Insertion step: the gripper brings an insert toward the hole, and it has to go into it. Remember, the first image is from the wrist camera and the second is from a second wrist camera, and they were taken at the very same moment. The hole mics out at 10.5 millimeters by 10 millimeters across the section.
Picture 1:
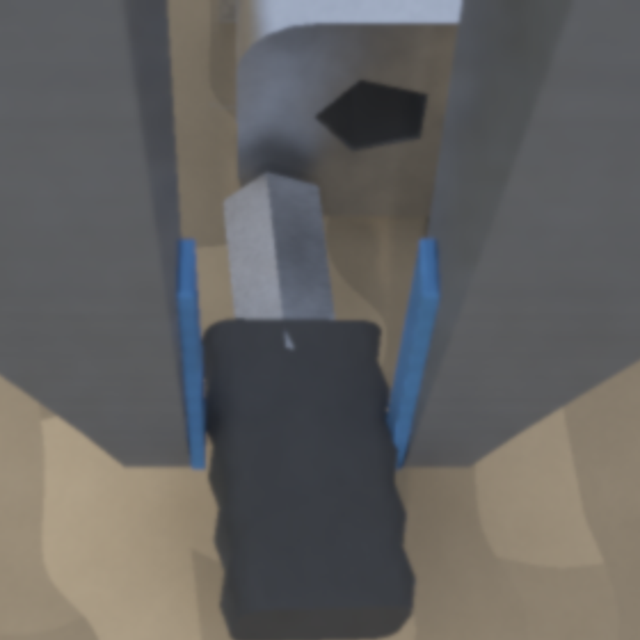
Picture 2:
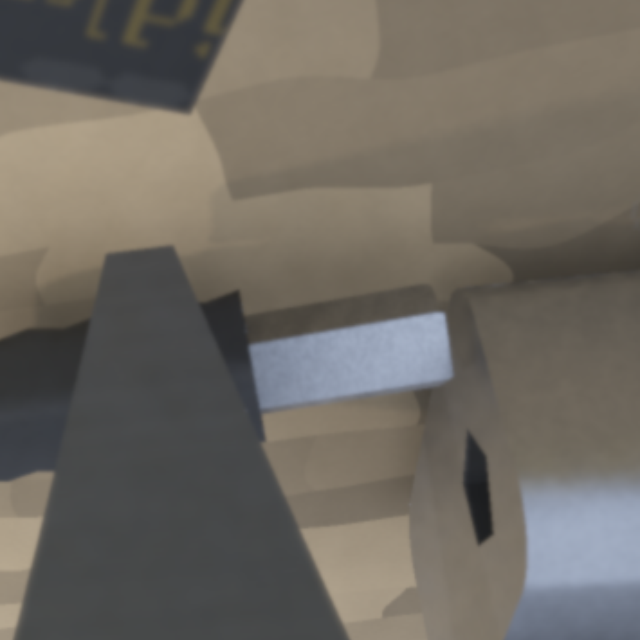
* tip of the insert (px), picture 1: x=272, y=200
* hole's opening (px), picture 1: x=374, y=116
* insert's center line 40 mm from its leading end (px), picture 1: x=314, y=565
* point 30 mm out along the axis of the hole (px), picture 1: x=383, y=403
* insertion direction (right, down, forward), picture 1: [0.00, -0.95, 0.31]
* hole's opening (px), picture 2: x=477, y=489
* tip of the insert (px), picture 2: x=440, y=337
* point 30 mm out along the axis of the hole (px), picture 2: x=147, y=513
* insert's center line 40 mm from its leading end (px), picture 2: x=12, y=408
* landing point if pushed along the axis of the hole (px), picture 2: x=467, y=334
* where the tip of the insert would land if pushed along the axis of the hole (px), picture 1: x=272, y=181
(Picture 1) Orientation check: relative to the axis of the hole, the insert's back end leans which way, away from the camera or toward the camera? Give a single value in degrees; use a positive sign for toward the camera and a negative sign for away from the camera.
+1
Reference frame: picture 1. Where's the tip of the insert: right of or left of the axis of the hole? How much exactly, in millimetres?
left, 10.2 mm
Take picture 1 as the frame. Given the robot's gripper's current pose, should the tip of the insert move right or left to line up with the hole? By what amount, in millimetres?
right, 10.2 mm
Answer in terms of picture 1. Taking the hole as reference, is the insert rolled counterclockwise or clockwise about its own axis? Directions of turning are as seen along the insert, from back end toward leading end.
clockwise
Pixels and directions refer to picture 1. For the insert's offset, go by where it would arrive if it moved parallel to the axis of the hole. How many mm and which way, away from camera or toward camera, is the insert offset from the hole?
10.0 mm away from the camera.
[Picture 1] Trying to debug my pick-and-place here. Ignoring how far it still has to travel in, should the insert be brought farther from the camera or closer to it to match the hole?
Closer
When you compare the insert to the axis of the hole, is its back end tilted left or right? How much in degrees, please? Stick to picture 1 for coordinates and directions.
right, 5°
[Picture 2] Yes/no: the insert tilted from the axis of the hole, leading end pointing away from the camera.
no
